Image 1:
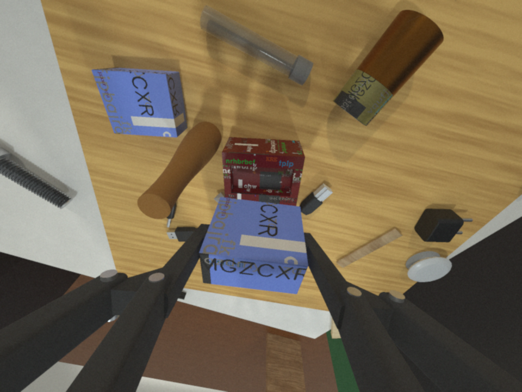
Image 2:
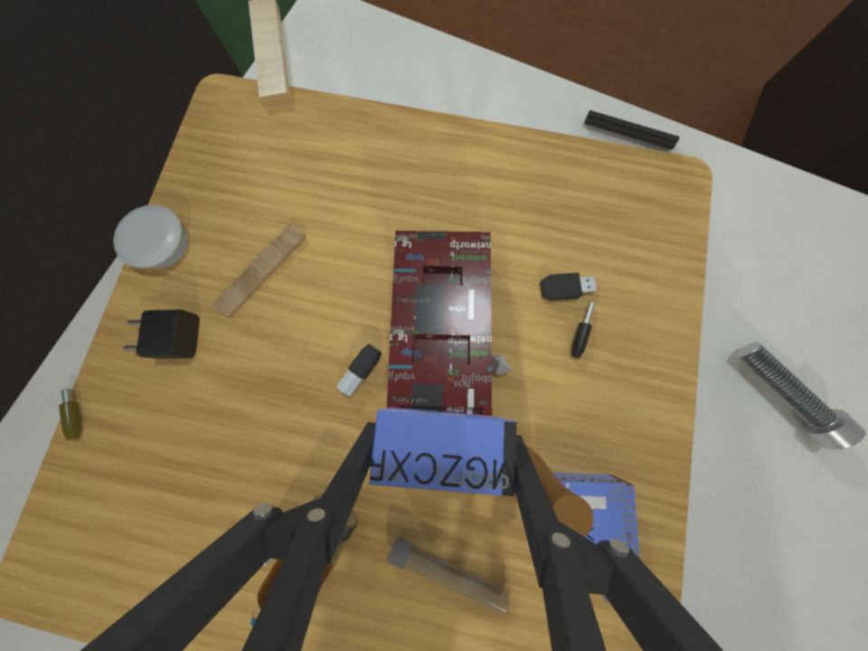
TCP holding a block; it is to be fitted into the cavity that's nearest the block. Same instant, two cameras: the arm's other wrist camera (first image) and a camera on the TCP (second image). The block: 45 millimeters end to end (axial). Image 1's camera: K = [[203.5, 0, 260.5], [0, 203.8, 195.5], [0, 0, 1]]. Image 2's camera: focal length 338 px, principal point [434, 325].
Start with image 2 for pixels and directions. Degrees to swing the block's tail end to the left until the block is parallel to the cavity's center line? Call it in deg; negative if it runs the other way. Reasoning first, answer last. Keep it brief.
Leading end at [440, 438]
30 mm back along its center line: [442, 447]
If it were straight, that would be at [440, 449]
The difference has a component of 2.6 px to the right
At about 2.51 px/mm, that's 2.6 / 2.51 = 1.0 mm
Its tail end leans asin(1.0 / 30) = 2° that way, so its leading end points to the left
=> 2
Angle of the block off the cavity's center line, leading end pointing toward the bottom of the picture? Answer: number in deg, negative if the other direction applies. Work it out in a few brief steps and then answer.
Leading end at [440, 438]
30 mm back along its center line: [442, 447]
If it were straight, that would be at [440, 449]
The difference has a component of 2.2 px toward the top of the picture
At about 2.63 px/mm, that's 2.2 / 2.63 = 0.8 mm
Its tail end leans asin(0.8 / 30) = 2° that way, so its leading end points toward the bottom of the picture
=> 2
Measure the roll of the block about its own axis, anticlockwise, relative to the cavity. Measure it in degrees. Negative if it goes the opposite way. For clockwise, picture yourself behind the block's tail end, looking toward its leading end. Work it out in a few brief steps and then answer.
Across its leading end, its midline runs from [388, 434] to [491, 443]
Matched to the cavity, that would run from [388, 437] to [491, 440]
So it's rolled about 3° clockwise
=> -3
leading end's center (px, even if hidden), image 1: [258, 216]
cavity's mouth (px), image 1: [261, 181]
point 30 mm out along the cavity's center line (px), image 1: [260, 202]
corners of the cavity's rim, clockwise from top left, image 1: [229, 165], [294, 169], [290, 196], [231, 193]
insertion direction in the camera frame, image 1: [0.03, -0.57, 0.82]
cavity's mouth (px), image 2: [439, 428]
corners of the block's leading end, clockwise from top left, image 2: [391, 408], [492, 417], [490, 469], [385, 461]
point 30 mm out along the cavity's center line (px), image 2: [439, 435]
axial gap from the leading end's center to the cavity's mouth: 44.8 mm
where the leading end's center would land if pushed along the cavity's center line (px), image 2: [440, 428]
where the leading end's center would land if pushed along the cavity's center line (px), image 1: [260, 181]
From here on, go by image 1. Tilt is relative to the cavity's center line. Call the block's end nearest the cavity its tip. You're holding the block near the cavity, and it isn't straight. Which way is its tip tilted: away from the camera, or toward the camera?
toward
